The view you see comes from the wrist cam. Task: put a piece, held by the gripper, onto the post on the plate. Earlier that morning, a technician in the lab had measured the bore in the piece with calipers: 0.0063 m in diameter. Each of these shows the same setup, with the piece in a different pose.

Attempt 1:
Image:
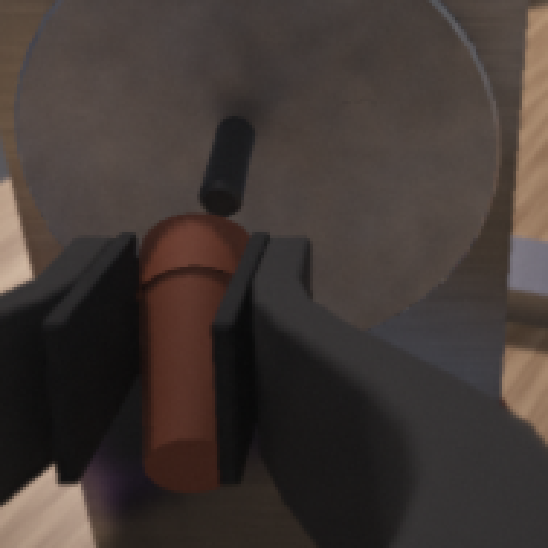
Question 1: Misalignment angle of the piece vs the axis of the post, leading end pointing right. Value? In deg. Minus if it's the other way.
-8
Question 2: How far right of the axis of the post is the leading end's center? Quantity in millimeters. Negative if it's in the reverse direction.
-1
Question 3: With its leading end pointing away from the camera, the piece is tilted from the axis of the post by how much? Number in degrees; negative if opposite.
-8
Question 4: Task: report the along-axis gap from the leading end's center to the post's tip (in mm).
12

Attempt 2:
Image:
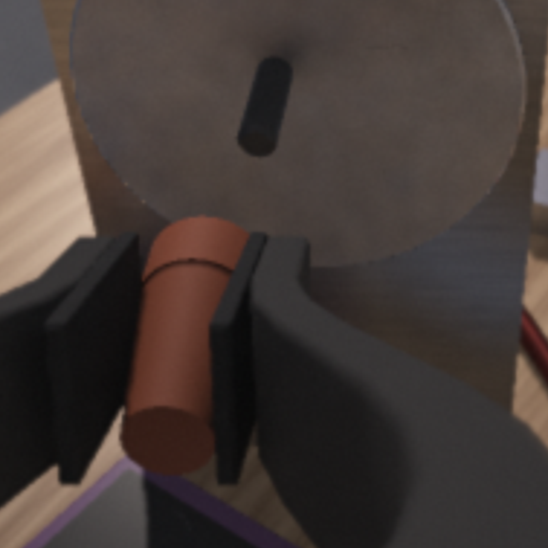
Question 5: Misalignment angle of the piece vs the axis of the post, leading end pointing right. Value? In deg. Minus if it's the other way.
-1
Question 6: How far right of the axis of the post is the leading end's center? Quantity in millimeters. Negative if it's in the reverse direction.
-2
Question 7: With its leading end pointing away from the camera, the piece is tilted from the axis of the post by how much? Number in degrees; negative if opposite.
7
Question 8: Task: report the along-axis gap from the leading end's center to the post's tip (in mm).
28
